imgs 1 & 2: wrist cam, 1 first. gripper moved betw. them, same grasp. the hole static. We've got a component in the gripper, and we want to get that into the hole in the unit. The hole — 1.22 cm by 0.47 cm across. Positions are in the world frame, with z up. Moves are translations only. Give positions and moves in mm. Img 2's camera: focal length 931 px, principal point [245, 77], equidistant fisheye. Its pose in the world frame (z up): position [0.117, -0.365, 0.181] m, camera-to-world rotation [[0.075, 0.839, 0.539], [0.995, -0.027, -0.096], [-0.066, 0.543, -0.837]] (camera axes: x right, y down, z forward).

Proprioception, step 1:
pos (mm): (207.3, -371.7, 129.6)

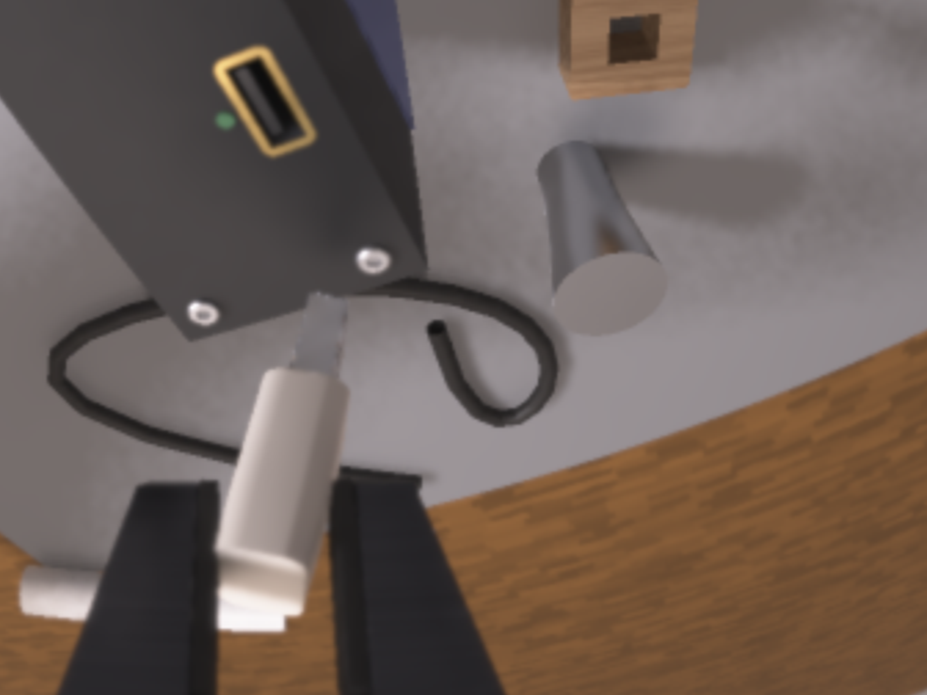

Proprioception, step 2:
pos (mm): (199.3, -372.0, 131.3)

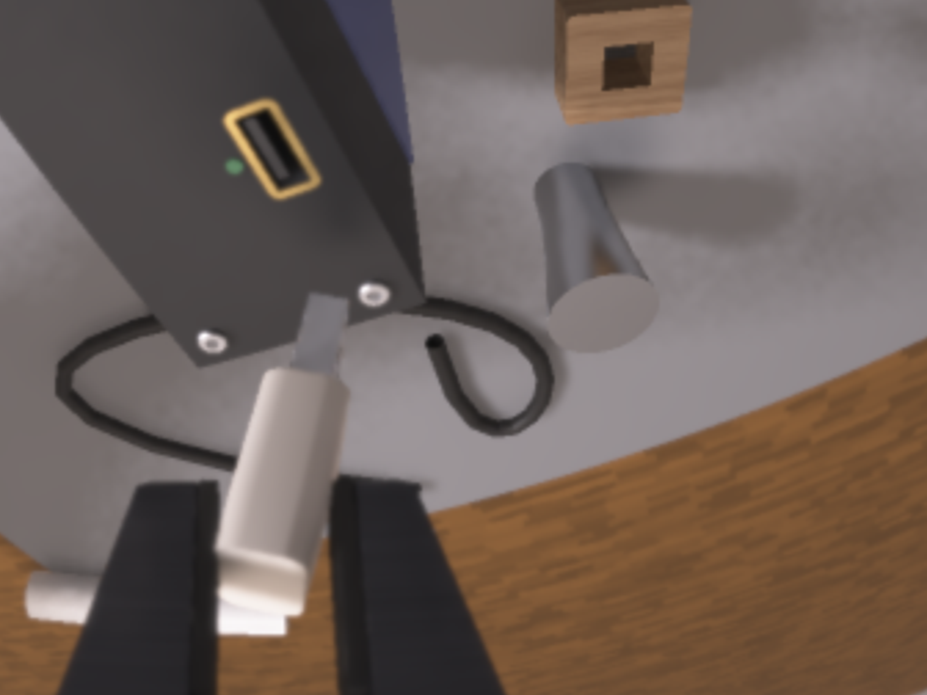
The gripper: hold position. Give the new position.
(199.3, -372.0, 131.3)
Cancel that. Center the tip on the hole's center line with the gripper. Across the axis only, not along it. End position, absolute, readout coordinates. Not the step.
(184.8, -378.1, 131.3)
